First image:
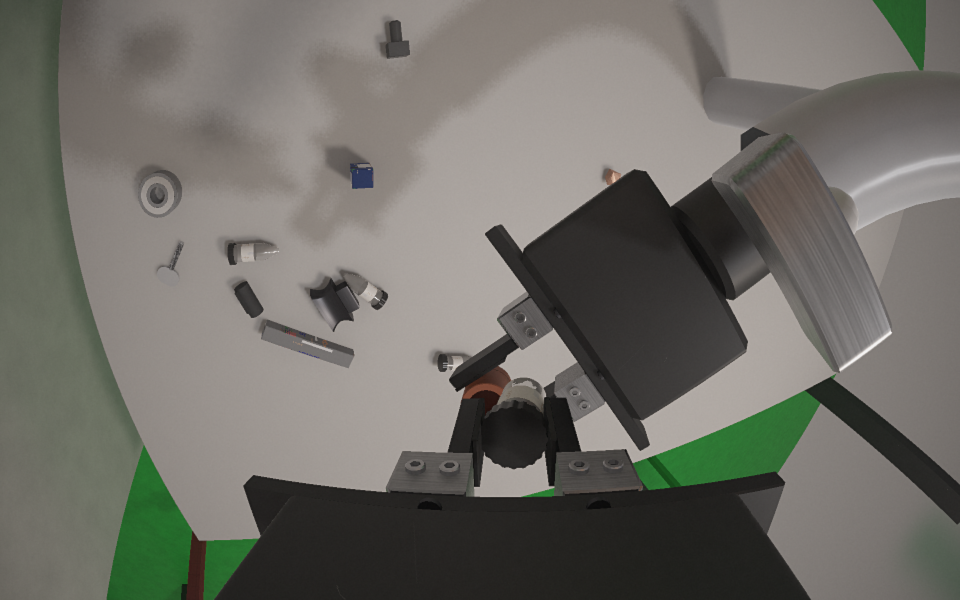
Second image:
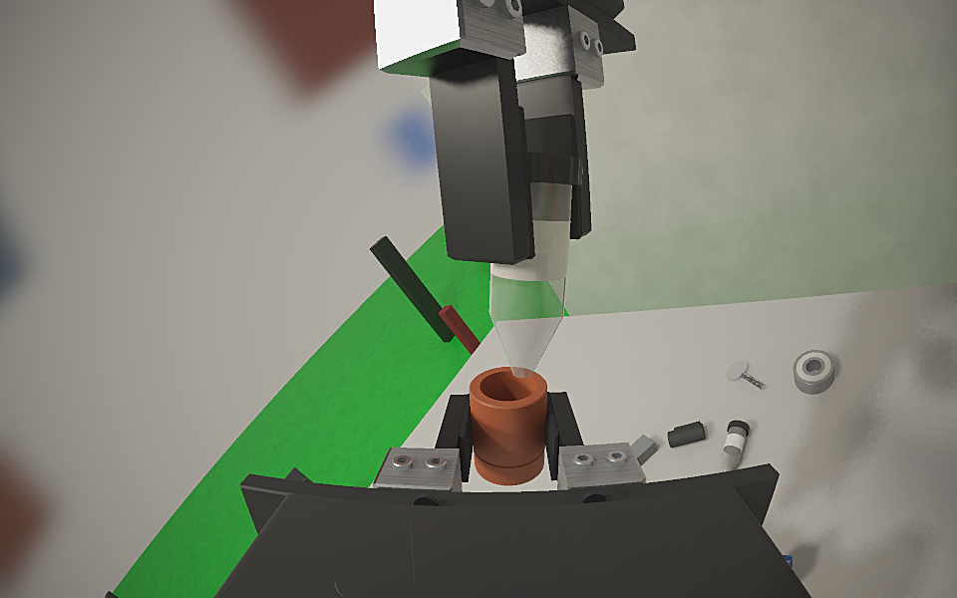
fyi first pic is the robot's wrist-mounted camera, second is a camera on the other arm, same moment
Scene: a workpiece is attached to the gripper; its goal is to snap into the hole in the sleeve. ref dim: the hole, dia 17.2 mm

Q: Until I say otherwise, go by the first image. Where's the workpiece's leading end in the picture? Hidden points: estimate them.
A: (527, 385)
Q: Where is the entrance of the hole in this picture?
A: (486, 407)
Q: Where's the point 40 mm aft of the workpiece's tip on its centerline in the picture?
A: (516, 427)
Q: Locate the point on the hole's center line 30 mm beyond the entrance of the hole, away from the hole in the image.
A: (482, 436)
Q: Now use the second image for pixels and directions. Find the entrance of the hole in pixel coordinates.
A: (508, 385)
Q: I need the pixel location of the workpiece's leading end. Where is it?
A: (522, 374)
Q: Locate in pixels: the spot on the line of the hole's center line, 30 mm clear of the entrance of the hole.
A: (505, 291)
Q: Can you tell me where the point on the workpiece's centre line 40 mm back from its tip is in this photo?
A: (532, 198)
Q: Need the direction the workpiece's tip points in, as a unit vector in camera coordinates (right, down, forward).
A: [-0.03, 0.97, 0.26]
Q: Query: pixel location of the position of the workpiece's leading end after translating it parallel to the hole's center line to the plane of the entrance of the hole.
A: (522, 434)
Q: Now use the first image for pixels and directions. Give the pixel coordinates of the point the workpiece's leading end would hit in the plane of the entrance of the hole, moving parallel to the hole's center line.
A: (525, 372)
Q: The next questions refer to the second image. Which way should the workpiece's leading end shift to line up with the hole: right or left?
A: left
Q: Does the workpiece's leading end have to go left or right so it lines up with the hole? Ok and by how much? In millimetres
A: left, 3.8 mm
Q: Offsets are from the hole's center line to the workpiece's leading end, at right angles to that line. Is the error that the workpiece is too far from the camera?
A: No
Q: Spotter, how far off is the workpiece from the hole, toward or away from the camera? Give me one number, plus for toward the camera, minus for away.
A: +23.9 mm
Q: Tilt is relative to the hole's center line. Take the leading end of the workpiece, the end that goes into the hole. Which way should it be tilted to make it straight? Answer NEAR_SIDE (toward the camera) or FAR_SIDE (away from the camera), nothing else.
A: FAR_SIDE
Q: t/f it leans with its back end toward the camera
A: false
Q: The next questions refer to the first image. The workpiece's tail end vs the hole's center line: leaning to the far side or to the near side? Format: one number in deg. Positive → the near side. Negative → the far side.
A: 0
